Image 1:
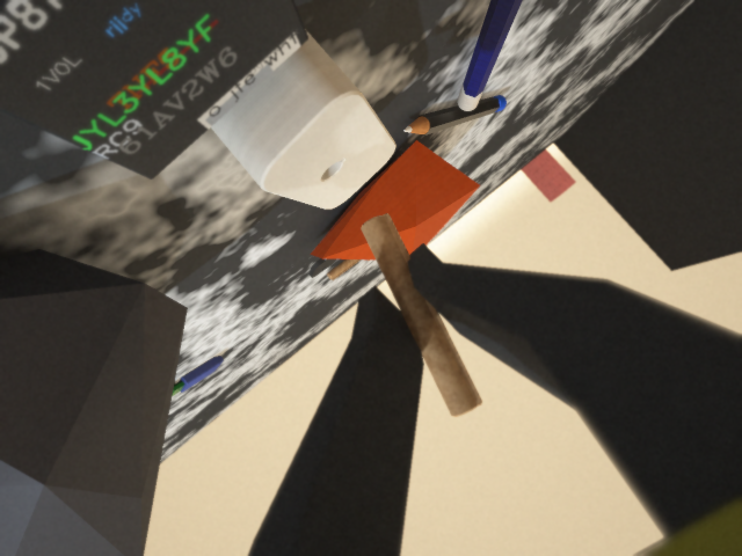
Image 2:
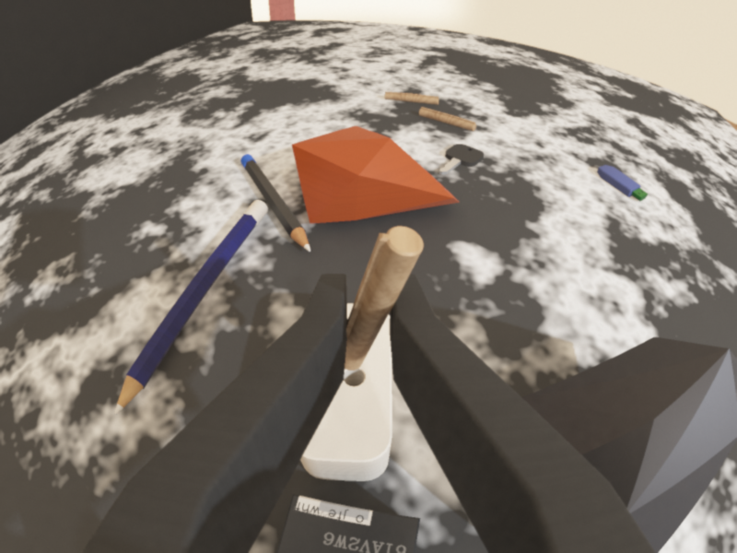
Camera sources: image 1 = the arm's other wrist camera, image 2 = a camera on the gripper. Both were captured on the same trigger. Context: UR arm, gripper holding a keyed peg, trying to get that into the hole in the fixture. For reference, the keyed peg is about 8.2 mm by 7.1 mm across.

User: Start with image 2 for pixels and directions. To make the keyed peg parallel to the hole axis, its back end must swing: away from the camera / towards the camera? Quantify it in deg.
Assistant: Away, 9 degrees

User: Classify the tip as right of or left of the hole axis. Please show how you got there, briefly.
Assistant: Tip at (350, 359), hole at (353, 376)
Gap along the axis ≈ 19.2 mm
Pushed straight in, it lands at (352, 390)
Its miss has a component of 2.2 px left
Scale that way ≈ 3.02 px/mm
Offset = 2.2 / 3.02 = 0.7 mm
So: Left

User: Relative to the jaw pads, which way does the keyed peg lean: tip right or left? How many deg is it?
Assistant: Left, 13 degrees

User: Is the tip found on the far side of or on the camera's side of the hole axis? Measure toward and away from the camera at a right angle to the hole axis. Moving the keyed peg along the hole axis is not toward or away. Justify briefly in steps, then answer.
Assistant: Image 2: tip at (350, 359), hole at (353, 376)
Image 1: tip at (372, 221), hole at (331, 171)
Let g be the gap along the axis, d the offset away from image 2's camera, and s the offset to the right in image 2
s ≈ -0.7 mm
In image 2 it looks 4.9 mm out along the axis: 0.49 g + 0.87 d = 4.9
In image 1 it looks 16.4 mm out along the axis: 0.94 g + 0.32 d + 0.07 s = 16.4
Solving: g = 19.3 mm, d = -5.2 mm
So: Camera's side

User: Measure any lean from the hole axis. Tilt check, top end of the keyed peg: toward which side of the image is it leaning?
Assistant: Right

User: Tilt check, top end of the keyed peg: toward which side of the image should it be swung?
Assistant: Left

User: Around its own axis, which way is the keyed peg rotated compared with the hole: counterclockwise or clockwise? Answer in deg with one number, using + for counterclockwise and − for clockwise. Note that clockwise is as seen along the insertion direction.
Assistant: 1

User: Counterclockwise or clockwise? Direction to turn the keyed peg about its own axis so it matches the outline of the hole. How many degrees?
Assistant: Clockwise, 1 degree

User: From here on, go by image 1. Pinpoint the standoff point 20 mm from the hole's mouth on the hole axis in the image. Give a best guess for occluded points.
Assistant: (378, 225)

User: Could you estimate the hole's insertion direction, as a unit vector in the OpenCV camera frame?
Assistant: [-0.64, -0.76, 0.09]

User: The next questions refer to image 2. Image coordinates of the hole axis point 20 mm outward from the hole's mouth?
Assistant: (351, 343)

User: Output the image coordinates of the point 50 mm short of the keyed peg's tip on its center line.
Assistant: (400, 249)

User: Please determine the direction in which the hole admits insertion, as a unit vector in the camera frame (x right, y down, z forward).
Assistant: [0.00, 0.70, 0.72]

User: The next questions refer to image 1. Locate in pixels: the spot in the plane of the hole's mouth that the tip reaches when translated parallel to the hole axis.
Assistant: (326, 167)

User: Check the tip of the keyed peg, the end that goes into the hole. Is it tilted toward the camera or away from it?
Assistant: Away from it

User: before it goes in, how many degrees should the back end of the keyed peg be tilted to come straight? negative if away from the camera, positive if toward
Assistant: -6°

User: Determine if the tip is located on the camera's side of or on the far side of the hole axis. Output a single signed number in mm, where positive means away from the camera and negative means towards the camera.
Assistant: -5.3

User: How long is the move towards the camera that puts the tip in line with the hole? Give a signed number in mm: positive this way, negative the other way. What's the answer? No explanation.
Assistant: -5.3
